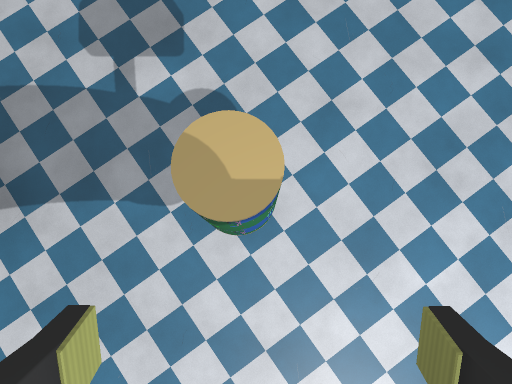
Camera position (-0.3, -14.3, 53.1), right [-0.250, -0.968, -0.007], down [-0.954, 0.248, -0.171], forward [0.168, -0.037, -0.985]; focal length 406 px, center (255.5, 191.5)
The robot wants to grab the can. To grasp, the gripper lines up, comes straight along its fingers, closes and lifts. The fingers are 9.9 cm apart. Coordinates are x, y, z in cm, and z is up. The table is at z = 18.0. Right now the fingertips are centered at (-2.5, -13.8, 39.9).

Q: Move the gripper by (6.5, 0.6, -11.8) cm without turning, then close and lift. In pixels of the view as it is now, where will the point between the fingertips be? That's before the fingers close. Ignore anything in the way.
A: (222, 198)

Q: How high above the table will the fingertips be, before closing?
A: 10.1 cm

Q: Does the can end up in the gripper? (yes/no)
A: yes
